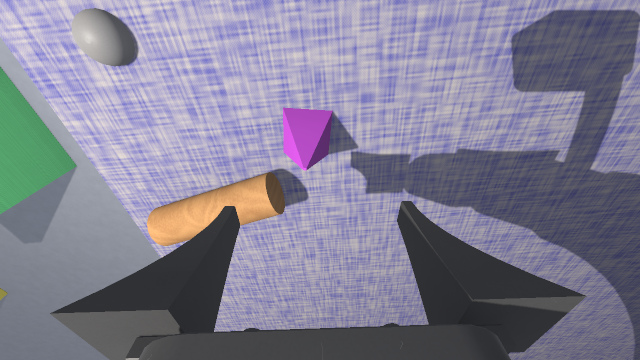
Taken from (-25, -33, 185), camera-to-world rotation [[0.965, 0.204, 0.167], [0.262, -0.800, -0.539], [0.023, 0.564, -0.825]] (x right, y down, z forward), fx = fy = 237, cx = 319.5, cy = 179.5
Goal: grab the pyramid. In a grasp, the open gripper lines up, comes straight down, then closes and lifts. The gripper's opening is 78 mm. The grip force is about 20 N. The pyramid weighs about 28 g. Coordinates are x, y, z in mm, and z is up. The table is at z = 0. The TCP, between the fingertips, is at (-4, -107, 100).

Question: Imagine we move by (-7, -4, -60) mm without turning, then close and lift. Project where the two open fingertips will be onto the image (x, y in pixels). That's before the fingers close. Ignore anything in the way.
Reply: (250, 158) and (362, 155)

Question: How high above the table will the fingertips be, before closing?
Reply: 39 mm

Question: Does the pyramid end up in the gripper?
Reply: Yes.

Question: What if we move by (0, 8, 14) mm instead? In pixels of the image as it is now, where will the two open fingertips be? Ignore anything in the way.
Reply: (229, 226) and (417, 220)

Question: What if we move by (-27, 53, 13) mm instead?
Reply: (147, 101) and (407, 95)

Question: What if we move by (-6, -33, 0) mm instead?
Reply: (221, 256) and (362, 252)

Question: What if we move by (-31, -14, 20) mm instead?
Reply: (149, 258) and (333, 253)

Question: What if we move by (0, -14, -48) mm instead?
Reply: (254, 182) and (368, 179)

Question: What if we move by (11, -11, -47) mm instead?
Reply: (270, 181) and (385, 178)

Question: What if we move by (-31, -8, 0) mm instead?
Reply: (170, 215) and (333, 210)
